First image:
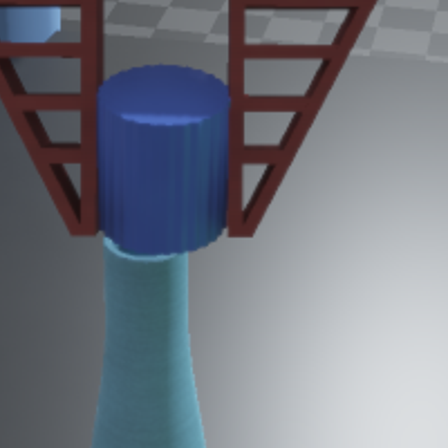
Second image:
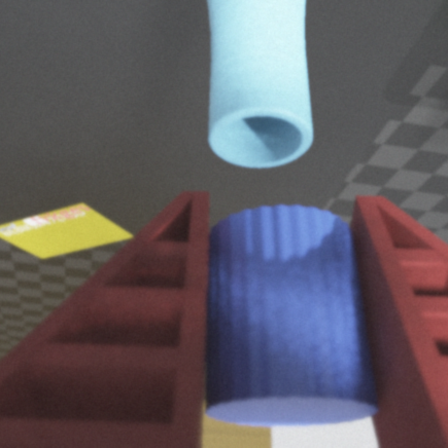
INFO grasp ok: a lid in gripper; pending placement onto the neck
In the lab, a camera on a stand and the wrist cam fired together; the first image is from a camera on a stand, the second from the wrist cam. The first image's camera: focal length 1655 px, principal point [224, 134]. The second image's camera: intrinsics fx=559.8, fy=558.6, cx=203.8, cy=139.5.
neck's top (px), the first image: [145, 238]
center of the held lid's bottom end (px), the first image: [162, 220]
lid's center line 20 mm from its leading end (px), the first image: [164, 96]
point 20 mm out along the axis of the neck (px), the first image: [144, 120]
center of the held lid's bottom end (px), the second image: [278, 239]
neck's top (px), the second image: [260, 141]
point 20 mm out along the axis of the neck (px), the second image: [264, 299]
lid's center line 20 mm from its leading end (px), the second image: [289, 409]
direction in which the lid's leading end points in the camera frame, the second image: [0.01, -0.82, 0.57]
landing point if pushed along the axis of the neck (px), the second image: [275, 180]
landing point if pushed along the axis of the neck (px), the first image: [162, 272]
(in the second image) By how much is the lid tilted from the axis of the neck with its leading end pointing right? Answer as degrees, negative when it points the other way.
-1
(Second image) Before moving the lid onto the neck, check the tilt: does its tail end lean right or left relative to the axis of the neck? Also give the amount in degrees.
right, 1 deg
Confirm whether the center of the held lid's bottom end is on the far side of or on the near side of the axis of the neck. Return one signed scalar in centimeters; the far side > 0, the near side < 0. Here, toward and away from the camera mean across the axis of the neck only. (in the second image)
1.0
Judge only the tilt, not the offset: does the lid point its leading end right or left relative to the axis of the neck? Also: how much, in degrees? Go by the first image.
left, 1 deg
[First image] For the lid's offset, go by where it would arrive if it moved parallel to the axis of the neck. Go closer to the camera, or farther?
Farther.
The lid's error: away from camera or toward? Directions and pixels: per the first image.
Toward the camera.
